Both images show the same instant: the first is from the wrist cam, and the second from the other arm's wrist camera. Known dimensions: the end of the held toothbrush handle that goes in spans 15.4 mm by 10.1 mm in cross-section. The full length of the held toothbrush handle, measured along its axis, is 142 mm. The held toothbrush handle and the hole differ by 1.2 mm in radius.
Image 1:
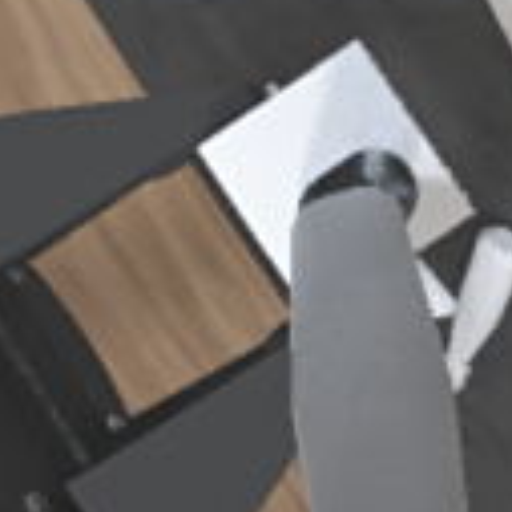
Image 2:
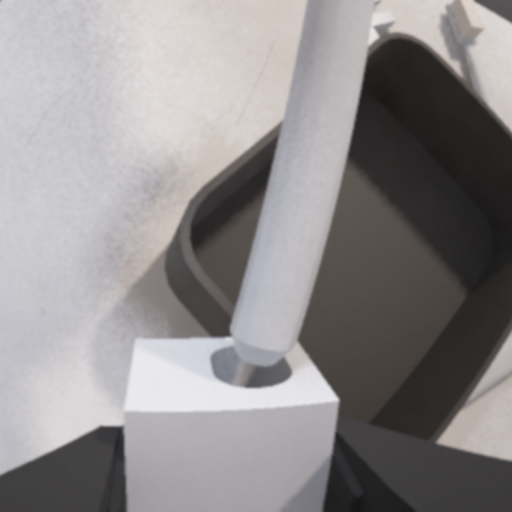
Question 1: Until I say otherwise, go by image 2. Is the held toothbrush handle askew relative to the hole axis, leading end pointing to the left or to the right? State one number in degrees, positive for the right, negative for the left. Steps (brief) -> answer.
Leading end at [257, 353]
50 mm back along its center line: [334, 38]
If it were straight, that would be at [259, 30]
The difference has a component of 75.0 px to the right
At about 6.5 px/mm, that's 75.0 / 6.5 = 11.5 mm
Its tail end leans asin(11.5 / 50) = 13° that way, so its leading end points to the left
Answer: -13
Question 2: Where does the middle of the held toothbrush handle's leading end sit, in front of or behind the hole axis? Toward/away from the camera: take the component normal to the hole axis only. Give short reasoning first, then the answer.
Leading end at [257, 353], hole at [249, 364]
Gap along the axis ≈ 3.0 mm
Pushed straight in, it lands at [256, 370]
Its miss has a component of 5.5 px toward the viewer
Scale that way ≈ 2.51 px/mm
Offset = 5.5 / 2.51 = 2.2 mm
Answer: In front
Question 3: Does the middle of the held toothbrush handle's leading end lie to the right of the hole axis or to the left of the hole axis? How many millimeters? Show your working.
Leading end at [257, 353], hole at [249, 364]
Gap along the axis ≈ 3.0 mm
Pushed straight in, it lands at [256, 370]
Its miss has a component of 6.9 px to the right
Scale that way ≈ 6.25 px/mm
Offset = 6.9 / 6.25 = 1.1 mm
Answer: Right, 1.1 mm
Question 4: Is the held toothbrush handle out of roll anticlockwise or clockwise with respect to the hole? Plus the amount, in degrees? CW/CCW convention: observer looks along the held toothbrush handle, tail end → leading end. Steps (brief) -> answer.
Across its leading end, its midline runs from [238, 348] to [276, 358]
Matched to the hole, that would run from [238, 350] to [275, 356]
So it's rolled about 16° clockwise
Answer: Clockwise, 16°
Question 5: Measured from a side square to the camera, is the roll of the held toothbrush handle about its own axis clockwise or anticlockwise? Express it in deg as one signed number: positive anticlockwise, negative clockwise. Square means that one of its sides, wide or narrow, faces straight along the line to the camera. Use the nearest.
0
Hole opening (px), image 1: [357, 203]
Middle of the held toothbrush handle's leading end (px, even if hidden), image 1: [345, 218]
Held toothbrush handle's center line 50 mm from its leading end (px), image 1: [367, 368]
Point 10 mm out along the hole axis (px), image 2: [252, 307]
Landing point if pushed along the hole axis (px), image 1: [346, 216]
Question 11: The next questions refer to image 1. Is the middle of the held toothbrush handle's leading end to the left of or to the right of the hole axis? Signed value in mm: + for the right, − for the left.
-1.6
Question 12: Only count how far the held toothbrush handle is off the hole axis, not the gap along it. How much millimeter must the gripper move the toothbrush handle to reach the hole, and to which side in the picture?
1.6 mm to the right
